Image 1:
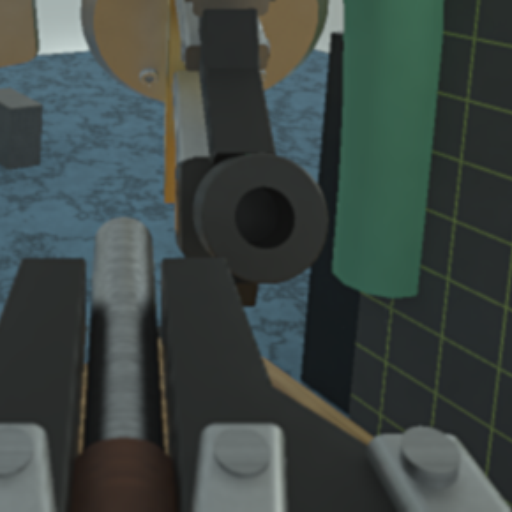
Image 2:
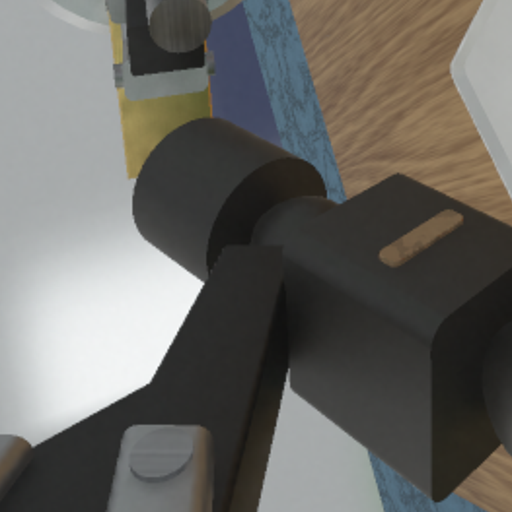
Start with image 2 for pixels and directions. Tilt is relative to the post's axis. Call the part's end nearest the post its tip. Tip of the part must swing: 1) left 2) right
2
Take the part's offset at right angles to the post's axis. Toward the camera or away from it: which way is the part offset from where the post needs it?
Away
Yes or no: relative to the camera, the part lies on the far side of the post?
Yes
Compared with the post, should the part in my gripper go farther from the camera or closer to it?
It should go closer to the camera.
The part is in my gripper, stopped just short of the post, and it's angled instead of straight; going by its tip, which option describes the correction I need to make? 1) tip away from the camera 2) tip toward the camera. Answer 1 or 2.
1
